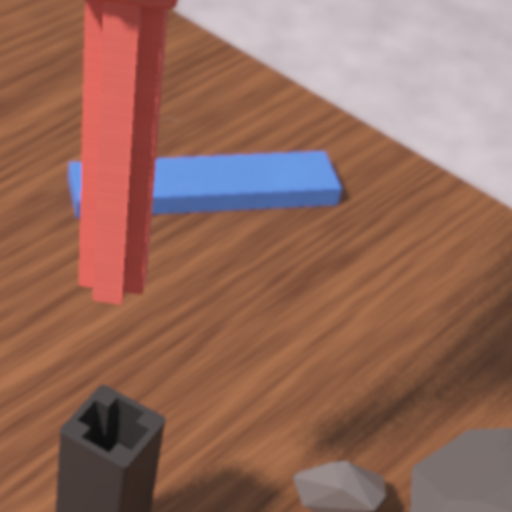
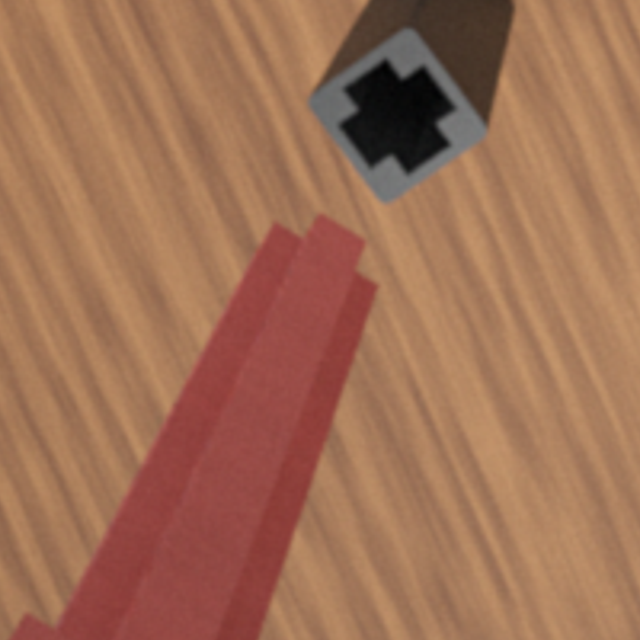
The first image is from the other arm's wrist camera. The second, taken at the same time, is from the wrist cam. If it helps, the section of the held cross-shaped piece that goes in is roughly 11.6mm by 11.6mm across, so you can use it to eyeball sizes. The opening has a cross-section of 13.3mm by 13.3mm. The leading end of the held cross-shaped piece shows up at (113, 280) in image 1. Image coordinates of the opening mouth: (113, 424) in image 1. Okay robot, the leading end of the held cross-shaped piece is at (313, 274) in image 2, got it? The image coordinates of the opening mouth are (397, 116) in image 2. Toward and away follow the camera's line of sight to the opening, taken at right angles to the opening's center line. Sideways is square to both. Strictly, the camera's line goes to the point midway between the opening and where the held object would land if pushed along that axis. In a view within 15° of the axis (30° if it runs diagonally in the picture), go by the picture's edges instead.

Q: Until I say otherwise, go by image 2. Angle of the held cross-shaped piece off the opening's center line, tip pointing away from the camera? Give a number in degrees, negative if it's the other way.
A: -2
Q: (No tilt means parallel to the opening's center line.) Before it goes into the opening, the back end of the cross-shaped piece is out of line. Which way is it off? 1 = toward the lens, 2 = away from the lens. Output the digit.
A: 2
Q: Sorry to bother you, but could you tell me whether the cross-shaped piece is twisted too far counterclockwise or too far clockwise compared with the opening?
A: Counterclockwise
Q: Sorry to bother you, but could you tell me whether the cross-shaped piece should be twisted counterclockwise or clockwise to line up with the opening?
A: Clockwise
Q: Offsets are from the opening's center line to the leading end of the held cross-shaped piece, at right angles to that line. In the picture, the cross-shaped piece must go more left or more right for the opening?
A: More right
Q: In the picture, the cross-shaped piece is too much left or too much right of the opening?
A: Too much left
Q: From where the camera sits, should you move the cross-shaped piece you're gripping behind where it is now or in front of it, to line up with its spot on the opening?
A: In front
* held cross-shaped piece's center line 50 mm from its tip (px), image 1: (125, 40)
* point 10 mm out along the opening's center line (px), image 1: (116, 392)
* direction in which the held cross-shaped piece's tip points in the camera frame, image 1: [-0.02, 0.69, 0.72]
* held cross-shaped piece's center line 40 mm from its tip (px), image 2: (193, 548)
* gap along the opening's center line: 39 mm
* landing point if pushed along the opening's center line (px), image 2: (376, 132)
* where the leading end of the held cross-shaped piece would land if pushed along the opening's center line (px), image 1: (99, 417)
